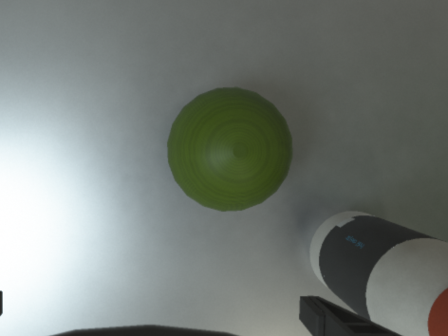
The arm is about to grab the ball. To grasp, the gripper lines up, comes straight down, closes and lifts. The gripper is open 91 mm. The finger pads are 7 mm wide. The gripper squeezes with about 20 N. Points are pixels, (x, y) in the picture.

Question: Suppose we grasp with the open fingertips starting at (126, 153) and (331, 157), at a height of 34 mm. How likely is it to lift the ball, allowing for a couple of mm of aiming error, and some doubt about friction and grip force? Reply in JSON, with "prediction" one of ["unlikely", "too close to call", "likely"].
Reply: {"prediction": "likely"}
